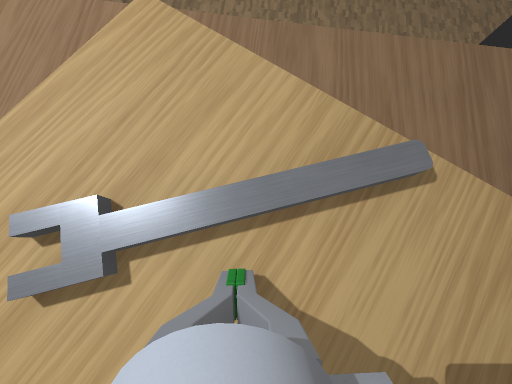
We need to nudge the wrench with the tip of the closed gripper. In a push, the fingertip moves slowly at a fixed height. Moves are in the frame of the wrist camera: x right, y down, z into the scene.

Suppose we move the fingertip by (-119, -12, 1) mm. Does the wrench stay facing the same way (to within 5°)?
No.

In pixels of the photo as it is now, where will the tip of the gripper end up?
(61, 266)

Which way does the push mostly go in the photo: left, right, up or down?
left

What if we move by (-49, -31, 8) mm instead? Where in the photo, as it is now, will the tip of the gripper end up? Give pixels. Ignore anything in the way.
(170, 237)

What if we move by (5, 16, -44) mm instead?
(240, 361)
